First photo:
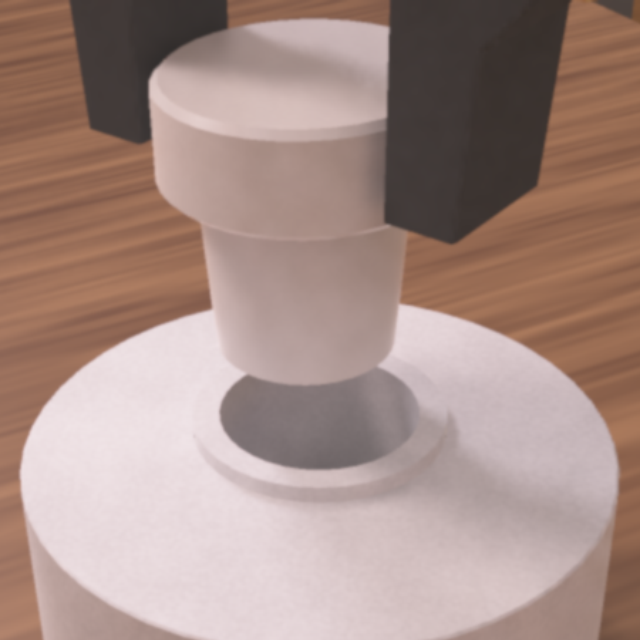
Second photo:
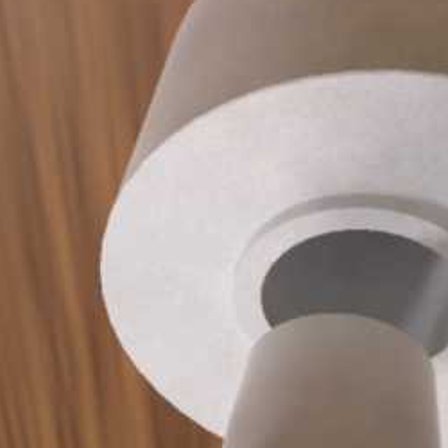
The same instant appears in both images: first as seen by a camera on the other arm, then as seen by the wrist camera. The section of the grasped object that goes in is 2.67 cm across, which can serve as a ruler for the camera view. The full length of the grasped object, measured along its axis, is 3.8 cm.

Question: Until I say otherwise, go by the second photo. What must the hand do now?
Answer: Move the grasped object 2.3 mm right and 0.8 mm towards the camera. Then slide it straight in.
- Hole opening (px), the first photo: (318, 409)
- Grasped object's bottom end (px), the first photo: (305, 336)
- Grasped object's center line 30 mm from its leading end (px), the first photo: (303, 129)
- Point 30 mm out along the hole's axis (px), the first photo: (317, 215)
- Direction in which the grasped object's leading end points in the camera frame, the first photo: [0.05, 0.83, 0.55]
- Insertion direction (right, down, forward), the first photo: [0.05, 0.83, 0.55]
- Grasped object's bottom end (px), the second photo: (340, 379)
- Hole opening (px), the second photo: (364, 304)
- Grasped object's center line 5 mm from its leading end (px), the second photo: (336, 415)
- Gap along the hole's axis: 11.0 mm
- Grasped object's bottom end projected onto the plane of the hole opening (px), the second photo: (346, 306)
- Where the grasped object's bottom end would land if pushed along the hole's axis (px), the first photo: (306, 403)
